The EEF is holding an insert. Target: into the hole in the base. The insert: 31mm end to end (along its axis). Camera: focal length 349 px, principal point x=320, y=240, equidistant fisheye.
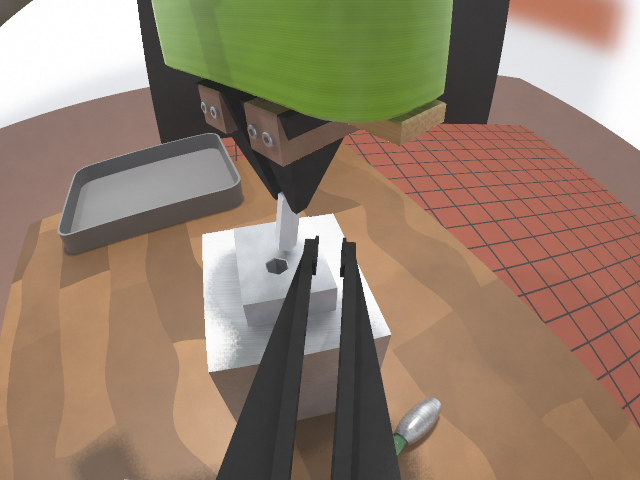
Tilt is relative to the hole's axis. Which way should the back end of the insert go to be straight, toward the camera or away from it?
Away from the camera, by 5°.
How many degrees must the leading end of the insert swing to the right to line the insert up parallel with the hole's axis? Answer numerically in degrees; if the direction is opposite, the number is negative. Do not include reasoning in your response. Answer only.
7
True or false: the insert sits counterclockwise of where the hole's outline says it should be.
True.
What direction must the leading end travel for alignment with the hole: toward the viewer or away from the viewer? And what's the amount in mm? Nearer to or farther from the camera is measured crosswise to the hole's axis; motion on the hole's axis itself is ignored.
10.1 mm toward
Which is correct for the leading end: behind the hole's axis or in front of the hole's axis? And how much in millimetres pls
10.1 mm behind
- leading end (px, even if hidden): x=285, y=244
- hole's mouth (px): x=277, y=265
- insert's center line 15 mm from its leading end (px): x=287, y=221
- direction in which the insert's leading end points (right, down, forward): [-0.13, 0.71, 0.69]
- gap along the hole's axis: 3.5 mm
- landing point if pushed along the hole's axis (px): x=285, y=250
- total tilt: 8°
